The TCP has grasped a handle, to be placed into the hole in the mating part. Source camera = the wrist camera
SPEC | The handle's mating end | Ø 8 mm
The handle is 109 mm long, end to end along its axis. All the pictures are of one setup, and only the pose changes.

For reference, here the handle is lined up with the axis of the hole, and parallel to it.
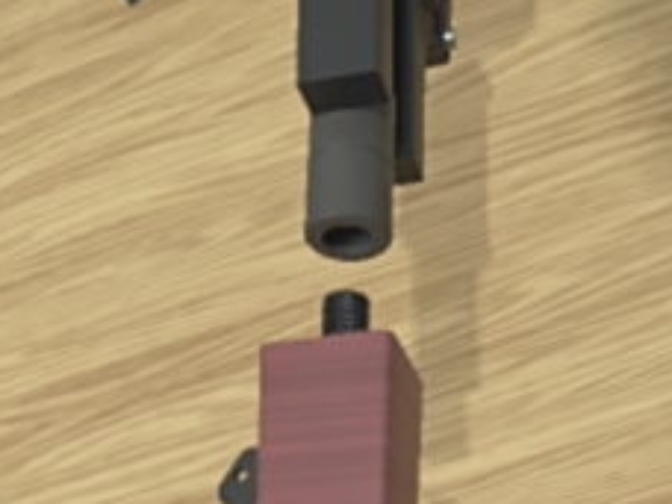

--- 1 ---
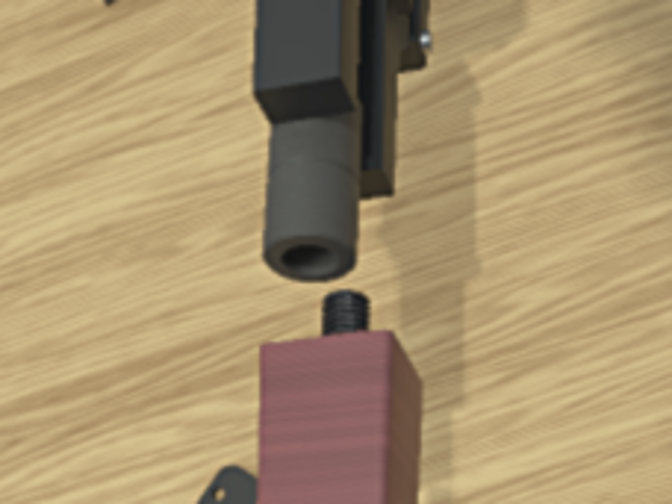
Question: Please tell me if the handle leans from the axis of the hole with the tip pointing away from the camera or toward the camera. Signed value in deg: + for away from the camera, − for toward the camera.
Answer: 0
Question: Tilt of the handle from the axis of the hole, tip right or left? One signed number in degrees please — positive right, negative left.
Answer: 0
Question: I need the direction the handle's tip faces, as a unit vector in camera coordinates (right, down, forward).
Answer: [0.00, -0.93, 0.38]
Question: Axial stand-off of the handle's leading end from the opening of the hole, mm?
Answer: 0.9 mm

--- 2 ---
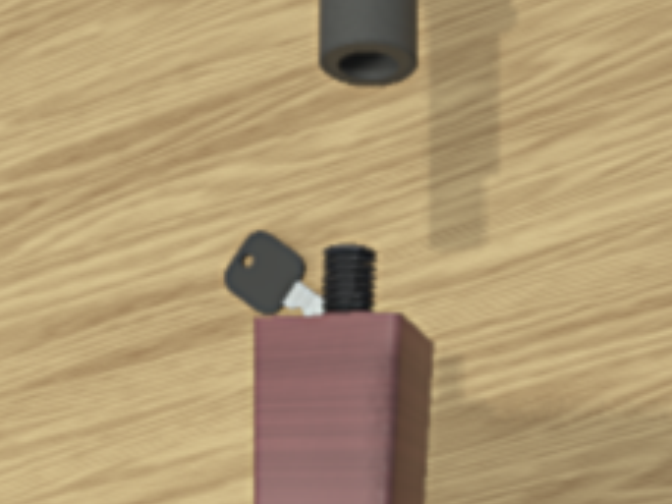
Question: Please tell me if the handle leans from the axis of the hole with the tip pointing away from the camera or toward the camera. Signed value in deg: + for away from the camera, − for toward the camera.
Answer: -1
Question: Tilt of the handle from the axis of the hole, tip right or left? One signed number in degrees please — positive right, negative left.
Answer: 1
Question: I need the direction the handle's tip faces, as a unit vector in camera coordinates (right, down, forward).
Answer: [0.02, -0.99, 0.13]
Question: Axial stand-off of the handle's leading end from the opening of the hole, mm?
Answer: 27.5 mm

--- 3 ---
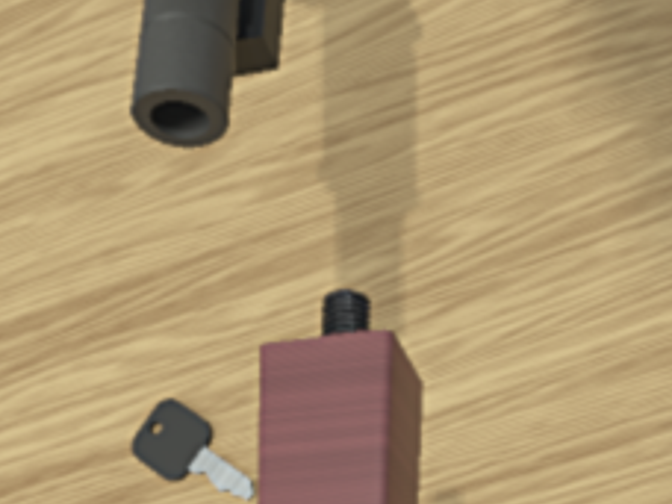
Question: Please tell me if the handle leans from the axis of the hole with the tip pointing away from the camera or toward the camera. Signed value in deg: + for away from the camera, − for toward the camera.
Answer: 0
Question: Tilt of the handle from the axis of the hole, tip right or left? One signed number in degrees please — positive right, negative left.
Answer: 0
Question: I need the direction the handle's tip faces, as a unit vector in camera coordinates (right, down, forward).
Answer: [0.00, -0.93, 0.38]
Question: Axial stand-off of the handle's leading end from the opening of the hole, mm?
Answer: 19.4 mm

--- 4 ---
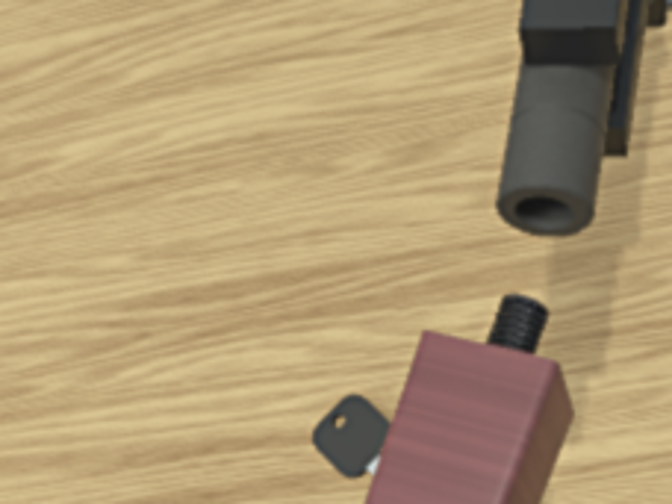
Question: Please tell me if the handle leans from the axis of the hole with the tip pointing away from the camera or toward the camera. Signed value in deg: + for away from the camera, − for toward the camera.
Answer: -3
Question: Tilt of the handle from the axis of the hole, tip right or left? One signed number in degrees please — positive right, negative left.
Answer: 10
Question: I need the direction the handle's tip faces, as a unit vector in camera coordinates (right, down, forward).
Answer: [0.34, -0.90, 0.26]
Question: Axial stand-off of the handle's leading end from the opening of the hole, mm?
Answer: 10.2 mm

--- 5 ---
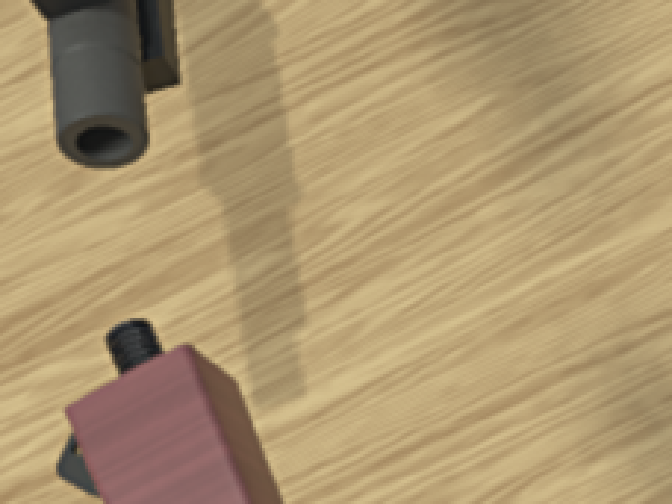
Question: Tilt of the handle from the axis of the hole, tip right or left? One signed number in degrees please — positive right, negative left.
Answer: -15
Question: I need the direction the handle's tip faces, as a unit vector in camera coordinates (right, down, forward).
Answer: [-0.42, -0.85, 0.31]
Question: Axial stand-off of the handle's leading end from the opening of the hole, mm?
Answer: 30.2 mm

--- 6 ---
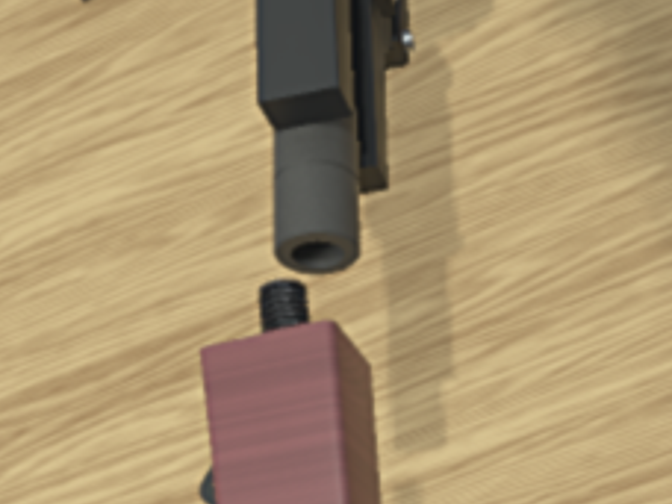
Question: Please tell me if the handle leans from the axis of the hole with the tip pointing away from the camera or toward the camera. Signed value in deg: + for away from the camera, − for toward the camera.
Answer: -2
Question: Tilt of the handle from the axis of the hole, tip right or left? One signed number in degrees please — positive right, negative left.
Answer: -4
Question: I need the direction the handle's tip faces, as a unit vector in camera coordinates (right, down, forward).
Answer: [-0.12, -0.94, 0.31]
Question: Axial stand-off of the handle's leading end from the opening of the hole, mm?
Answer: 10.3 mm

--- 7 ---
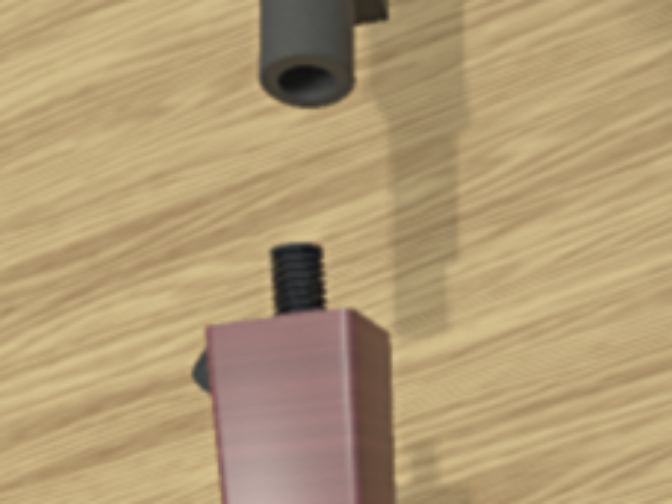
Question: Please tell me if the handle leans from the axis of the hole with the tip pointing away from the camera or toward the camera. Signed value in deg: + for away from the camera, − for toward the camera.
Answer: -10
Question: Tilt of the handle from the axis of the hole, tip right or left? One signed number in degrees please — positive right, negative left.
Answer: -4
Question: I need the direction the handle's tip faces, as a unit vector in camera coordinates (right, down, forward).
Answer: [-0.07, -0.99, 0.10]
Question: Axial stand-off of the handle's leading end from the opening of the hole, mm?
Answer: 28.5 mm
